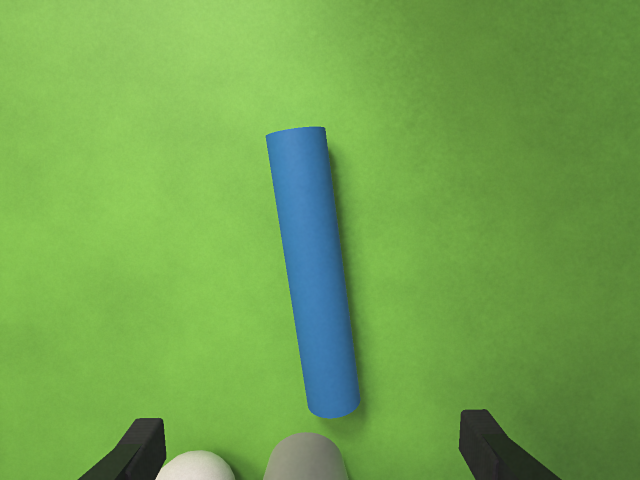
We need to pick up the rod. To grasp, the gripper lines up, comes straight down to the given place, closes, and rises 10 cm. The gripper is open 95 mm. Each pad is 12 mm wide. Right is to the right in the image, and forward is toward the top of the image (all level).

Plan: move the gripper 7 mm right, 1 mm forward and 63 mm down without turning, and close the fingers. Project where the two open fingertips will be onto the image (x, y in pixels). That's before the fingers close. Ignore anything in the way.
[231, 345] and [421, 341]

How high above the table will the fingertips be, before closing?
27 mm

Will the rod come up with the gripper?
No

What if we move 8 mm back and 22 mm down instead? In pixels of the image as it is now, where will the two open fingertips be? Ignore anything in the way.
[190, 416] and [434, 409]

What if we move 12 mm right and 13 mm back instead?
[204, 474] and [490, 465]

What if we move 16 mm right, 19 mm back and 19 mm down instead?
[231, 446] and [477, 439]

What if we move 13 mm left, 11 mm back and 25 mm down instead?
[160, 418] and [400, 412]

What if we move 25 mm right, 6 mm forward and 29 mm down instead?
[256, 371] and [490, 365]

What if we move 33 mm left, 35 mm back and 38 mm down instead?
[129, 448] and [344, 442]

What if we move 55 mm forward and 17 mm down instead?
[174, 259] and [449, 255]

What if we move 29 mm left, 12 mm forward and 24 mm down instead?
[111, 366] and [360, 360]
